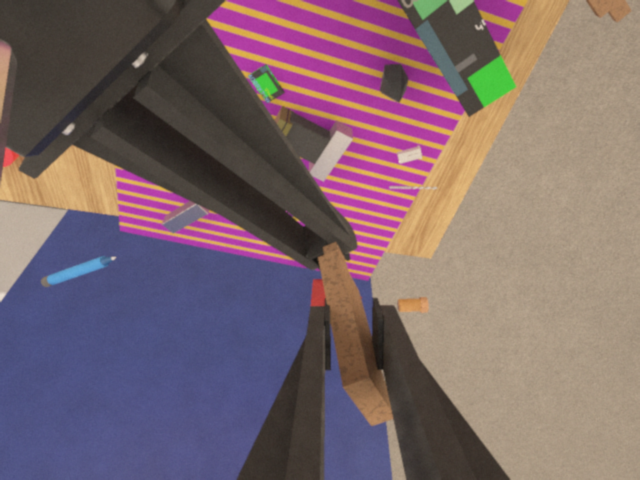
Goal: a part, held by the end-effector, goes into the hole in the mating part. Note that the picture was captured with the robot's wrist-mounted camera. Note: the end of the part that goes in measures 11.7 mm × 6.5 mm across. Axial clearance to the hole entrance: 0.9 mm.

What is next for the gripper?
Swing the part's tail end 8 degrees to the left and 6 degrees away from the viewer, pivoting on its tip. Twist it 12 degrees anticlockwise, as seen from its tail end. Shift the part 3 mm to the left and 8 mm away from the viewer. Then guide it straight in.

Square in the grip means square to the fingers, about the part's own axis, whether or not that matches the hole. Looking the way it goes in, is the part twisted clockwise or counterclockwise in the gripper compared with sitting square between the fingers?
It's twisted counterclockwise in the gripper.

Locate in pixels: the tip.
(334, 253)

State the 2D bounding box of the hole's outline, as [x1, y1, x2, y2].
[311, 252, 341, 275]

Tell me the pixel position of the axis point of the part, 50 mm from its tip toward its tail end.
(355, 340)

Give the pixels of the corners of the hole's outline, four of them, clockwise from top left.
(311, 259), (325, 252), (341, 268), (327, 275)

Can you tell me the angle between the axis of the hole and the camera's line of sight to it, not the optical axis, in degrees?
47 degrees

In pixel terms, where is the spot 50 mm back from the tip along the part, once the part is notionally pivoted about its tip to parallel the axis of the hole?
(336, 350)

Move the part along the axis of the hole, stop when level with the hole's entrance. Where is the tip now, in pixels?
(334, 251)

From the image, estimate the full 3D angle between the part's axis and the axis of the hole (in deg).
10 degrees
